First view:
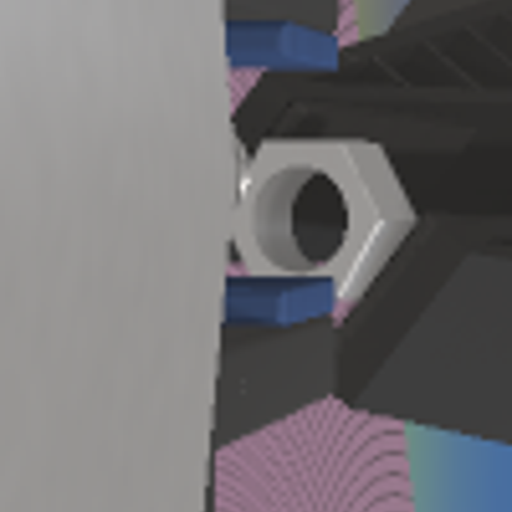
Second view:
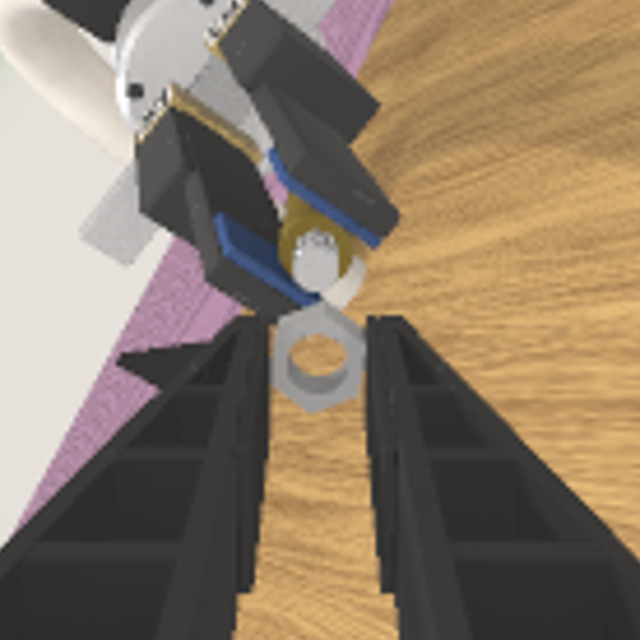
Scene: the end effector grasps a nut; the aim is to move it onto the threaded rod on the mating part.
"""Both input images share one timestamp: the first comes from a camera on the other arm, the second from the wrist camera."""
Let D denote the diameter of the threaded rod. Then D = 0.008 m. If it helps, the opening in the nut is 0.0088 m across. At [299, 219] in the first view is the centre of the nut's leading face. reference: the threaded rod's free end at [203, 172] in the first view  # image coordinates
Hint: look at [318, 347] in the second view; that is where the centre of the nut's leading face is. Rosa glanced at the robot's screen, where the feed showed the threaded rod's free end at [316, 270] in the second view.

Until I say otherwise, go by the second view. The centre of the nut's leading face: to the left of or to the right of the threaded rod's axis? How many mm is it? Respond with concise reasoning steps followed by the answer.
Leading end at [318, 347], threaded rod at [316, 270]
Gap along the axis ≈ 22.8 mm
Pushed straight on, it lands at [319, 300]
Its miss has a component of 3.7 px right
Scale that way ≈ 5.87 px/mm
Offset = 3.7 / 5.87 = 0.6 mm
Answer: Right, 0.6 mm
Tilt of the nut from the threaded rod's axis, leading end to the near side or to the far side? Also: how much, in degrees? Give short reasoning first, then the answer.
If it were straight, the nut would be seen about 20° from end-on
It's seen about 20° from end-on
Its rear end leans 20 - 20 = 0°
Answer: 0°
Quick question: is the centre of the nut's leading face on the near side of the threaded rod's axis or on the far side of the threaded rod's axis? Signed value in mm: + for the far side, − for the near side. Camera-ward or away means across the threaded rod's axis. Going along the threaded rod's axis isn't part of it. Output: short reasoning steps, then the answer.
The second view: leading end at [318, 347], threaded rod at [316, 270]
The first view: leading end at [299, 219], threaded rod at [203, 172]
Let g be the gap along the axis, d the offset away from the second view's camera, and s the offset to the right in the second view
s ≈ 0.6 mm
In the second view it looks 11.2 mm out along the axis: 0.27 g + 0.96 d - 0.01 s = 11.2
In the first view it looks 7.8 mm out along the axis: 0.48 g - 0.53 d - 0.7 s = 7.8
Solving: g = 22.9 mm, d = 5.2 mm
Answer: +5.2
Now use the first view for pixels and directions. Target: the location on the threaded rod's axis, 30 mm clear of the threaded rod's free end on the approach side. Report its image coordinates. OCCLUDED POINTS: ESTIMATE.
[377, 174]
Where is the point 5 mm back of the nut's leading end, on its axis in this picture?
[327, 219]
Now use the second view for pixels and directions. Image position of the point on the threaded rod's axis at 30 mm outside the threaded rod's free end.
[314, 330]
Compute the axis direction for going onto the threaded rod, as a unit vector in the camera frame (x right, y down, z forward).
[0.00, -0.14, 0.99]
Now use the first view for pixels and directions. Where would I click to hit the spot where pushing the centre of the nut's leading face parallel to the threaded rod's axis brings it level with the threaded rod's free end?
[160, 223]
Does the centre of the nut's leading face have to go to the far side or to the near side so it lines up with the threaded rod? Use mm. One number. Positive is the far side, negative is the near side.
-3.7
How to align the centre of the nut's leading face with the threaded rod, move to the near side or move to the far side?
Near side
